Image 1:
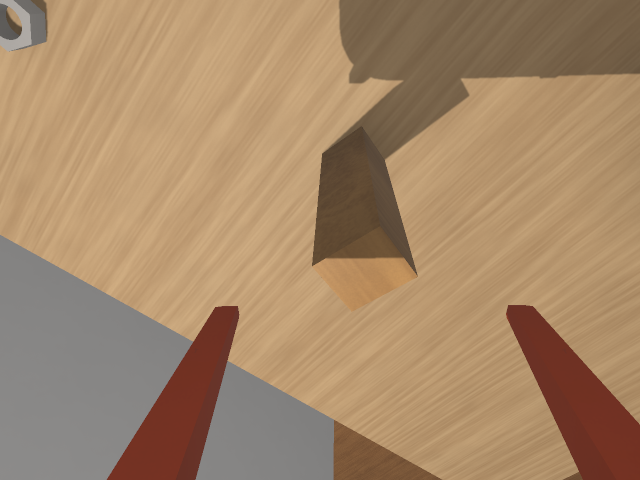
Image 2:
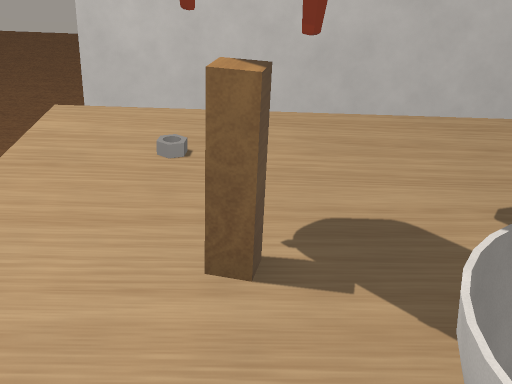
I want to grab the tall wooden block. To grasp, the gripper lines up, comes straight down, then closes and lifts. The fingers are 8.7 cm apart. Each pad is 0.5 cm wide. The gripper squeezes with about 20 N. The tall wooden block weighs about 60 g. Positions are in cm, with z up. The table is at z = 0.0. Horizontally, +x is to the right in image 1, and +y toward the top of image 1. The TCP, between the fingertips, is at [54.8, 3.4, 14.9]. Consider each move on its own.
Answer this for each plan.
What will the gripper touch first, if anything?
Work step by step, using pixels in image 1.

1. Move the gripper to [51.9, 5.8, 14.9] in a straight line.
Path of the gripper's tip: [370, 310] to [277, 246]
Height above the table: 14.9 cm to 14.9 cm
Nothing is in the way.
Answer: Nothing

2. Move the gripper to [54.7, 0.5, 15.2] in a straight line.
Path of the gripper's tip: [370, 310] to [363, 380]
Height above the table: 14.9 cm to 15.2 cm
Nothing is in the way.
Answer: Nothing

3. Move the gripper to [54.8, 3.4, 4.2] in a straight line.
Path of the gripper's tip: [370, 310] to [357, 182]
Height above the table: 14.9 cm to 4.2 cm
After 10.1 cm, the body of the gripper hits the tall wooden block at [400, 252].
Answer: The tall wooden block

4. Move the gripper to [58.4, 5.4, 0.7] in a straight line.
Path of the gripper's tip: [370, 310] to [418, 127]
Height above the table: 14.9 cm to 0.7 cm
After 10.6 cm, the body of the gripper hits the tall wooden block at [326, 257].
Answer: The tall wooden block

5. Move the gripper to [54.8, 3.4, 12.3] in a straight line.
Path of the gripper's tip: [370, 310] to [366, 266]
Height above the table: 14.9 cm to 12.3 cm
Nothing is in the way.
Answer: Nothing
